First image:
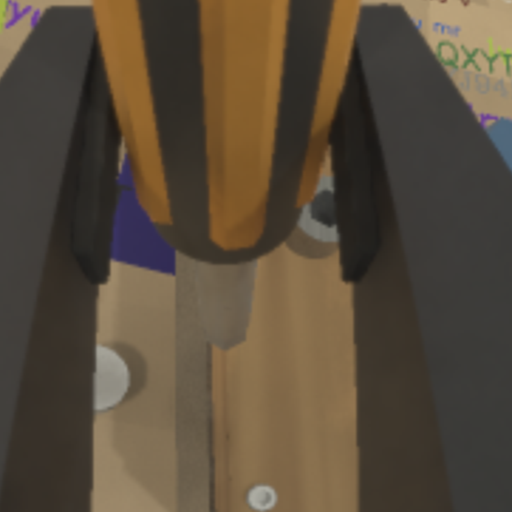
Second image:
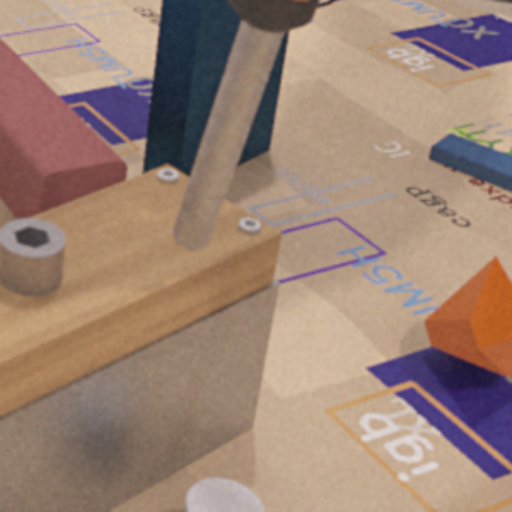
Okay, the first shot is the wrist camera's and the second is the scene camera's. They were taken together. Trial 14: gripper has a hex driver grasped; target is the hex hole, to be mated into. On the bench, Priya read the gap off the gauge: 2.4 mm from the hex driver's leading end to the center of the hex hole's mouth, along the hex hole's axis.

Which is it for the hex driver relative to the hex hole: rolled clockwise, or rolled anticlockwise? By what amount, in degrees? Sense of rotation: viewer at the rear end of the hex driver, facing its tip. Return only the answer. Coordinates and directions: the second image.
clockwise, 2 degrees
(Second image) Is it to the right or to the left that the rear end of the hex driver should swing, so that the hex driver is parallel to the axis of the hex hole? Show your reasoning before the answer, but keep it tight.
Tip at [189, 240]
50 mm back along its center line: [251, 58]
If it were straight, that would be at [217, 36]
The difference has a component of 33.8 px to the right
At about 5.19 px/mm, that's 33.8 / 5.19 = 6.5 mm
Its rear end leans asin(6.5 / 50) = 7° that way, so its tip points to the left
Answer: left
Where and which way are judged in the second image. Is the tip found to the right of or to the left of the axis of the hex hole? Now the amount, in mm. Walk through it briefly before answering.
Tip at [189, 240], hex hole at [32, 237]
Gap along the axis ≈ 2.4 mm
Pushed straight in, it lands at [187, 249]
Its miss has a component of 156.2 px to the right
Scale that way ≈ 4.53 px/mm
Offset = 156.2 / 4.53 = 34.5 mm
Answer: right, 34.5 mm
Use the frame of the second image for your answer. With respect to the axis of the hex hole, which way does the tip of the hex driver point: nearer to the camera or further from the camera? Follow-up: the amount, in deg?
further, 8 degrees
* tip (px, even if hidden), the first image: [225, 330]
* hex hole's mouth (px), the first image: [328, 208]
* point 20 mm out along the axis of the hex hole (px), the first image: [361, 165]
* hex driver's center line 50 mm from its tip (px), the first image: [225, 234]
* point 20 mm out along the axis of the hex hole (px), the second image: [37, 161]
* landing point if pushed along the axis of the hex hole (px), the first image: [222, 333]
